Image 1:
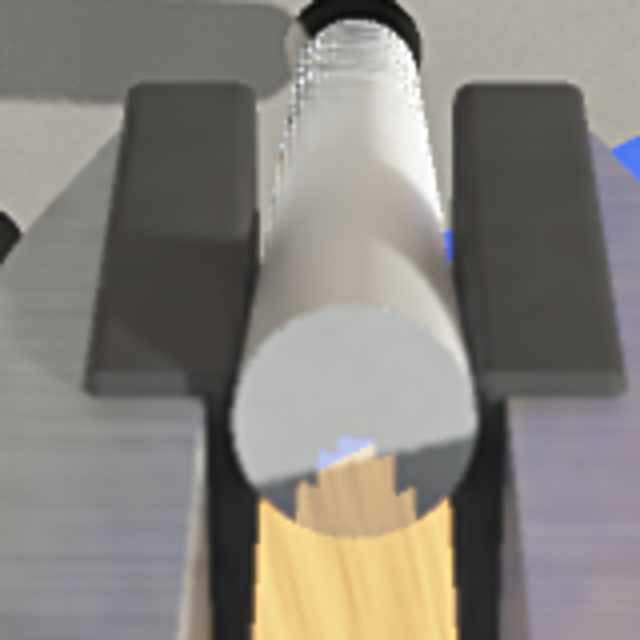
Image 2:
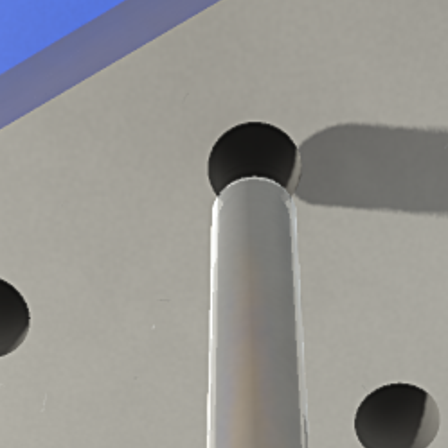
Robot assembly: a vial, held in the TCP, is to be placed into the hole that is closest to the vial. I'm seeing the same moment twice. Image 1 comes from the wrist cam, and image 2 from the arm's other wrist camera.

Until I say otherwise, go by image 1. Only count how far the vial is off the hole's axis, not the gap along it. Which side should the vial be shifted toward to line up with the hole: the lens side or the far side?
the far side
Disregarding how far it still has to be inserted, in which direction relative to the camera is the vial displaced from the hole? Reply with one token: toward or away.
toward
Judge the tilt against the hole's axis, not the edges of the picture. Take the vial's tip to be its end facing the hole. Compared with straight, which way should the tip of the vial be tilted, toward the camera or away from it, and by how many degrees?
Toward the camera, 20°
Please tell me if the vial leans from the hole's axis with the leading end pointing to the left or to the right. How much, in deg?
0°
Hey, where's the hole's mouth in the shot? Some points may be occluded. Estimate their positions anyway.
(353, 50)
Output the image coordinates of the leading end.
(356, 78)
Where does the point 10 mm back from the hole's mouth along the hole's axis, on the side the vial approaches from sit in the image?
(353, 116)
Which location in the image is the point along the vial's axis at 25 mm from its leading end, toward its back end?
(355, 129)
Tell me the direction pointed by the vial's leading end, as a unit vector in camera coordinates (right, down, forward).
[0.00, -0.19, 0.98]
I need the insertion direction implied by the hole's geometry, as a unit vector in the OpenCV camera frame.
[0.00, -0.52, 0.86]
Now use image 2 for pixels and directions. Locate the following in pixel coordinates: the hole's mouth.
(254, 168)
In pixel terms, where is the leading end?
(254, 208)
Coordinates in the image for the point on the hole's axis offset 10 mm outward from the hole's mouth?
(256, 195)
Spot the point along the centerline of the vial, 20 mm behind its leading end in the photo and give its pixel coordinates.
(256, 345)
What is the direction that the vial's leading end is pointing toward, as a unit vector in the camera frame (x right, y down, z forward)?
[0.00, -0.71, 0.70]
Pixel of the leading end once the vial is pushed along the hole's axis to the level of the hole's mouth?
(252, 186)
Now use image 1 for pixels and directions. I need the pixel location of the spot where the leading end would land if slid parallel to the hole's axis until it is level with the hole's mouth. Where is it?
(356, 26)
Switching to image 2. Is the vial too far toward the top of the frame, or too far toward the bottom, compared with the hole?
Too far toward the bottom
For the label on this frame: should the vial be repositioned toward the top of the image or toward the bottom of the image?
Top
